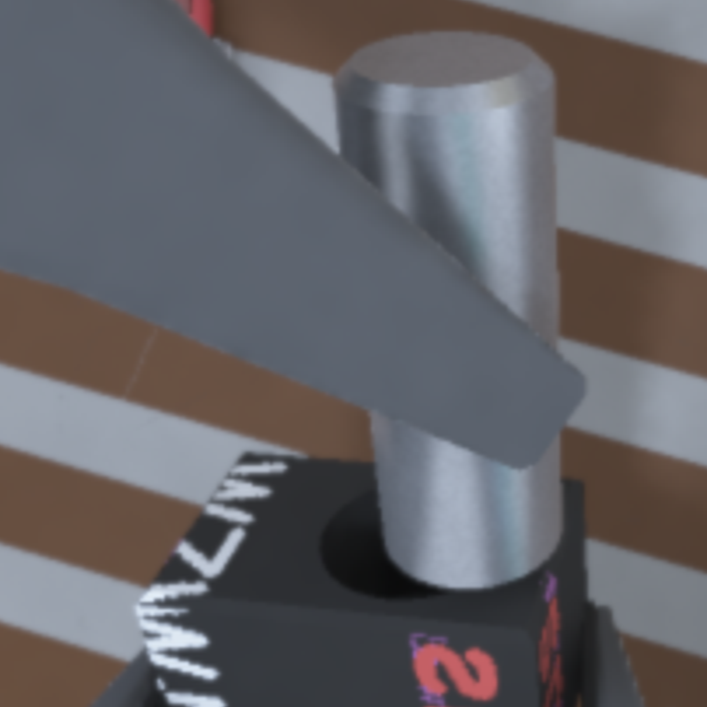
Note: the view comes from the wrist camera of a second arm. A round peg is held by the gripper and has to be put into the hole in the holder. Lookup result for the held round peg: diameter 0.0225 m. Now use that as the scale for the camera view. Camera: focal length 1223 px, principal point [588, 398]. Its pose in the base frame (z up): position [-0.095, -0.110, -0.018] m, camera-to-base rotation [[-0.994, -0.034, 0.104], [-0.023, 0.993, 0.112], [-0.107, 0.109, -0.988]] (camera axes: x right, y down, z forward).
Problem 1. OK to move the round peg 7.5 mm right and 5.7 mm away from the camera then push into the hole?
No. That move goes the wrong way. Move the round peg 7.5 mm left and 5.7 mm away from the camera. Then guide it straight in.
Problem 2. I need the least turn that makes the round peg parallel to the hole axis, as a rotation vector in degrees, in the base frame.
[0, 1, 1]
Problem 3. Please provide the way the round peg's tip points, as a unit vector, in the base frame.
[0.03, 0.90, -0.44]
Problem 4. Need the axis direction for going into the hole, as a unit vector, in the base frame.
[0.00, 0.89, -0.45]
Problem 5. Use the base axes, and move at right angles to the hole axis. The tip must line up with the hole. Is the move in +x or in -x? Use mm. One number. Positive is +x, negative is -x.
+8.7
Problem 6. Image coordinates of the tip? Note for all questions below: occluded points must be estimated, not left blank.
[474, 541]
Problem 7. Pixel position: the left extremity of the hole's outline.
[319, 547]
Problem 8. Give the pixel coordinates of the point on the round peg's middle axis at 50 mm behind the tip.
[449, 174]
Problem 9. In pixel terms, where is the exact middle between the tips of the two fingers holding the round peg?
[491, 373]
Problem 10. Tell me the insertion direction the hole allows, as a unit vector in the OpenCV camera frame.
[0.03, 0.84, 0.54]
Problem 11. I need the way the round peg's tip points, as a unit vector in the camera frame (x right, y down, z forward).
[0.00, 0.84, 0.54]
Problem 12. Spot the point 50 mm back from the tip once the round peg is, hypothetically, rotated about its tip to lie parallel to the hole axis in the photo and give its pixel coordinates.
[437, 175]
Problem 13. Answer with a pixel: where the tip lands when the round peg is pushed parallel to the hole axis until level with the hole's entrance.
[475, 555]
